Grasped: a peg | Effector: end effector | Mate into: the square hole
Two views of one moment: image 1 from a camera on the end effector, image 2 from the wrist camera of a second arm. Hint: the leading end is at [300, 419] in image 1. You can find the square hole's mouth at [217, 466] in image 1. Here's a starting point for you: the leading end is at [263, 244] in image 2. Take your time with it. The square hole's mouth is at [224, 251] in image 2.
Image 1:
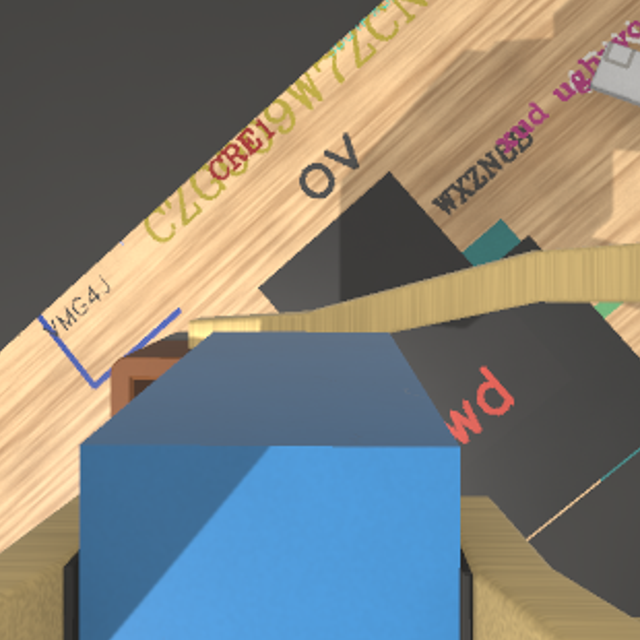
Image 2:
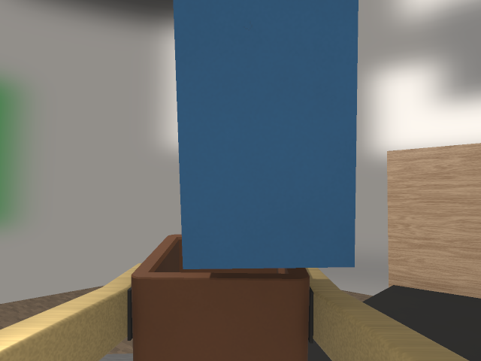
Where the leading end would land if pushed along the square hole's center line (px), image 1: [302, 413]
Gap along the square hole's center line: 8.3 mm
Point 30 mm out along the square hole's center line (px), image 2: [224, 167]
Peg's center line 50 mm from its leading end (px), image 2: [261, 70]
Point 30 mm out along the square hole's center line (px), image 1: [198, 498]
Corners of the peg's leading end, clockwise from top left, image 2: [203, 229], [318, 227], [354, 267], [182, 269]
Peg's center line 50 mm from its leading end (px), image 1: [292, 474]
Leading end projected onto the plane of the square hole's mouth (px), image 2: [263, 272]
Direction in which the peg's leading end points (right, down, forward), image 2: [0.02, 0.99, 0.10]

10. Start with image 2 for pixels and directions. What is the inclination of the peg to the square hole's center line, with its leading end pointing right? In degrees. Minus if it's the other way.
1

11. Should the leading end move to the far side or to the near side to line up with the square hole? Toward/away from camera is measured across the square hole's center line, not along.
Far side
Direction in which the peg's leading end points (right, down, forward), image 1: [0.02, 0.00, 1.00]

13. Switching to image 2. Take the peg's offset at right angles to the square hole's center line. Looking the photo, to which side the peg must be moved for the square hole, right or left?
Left
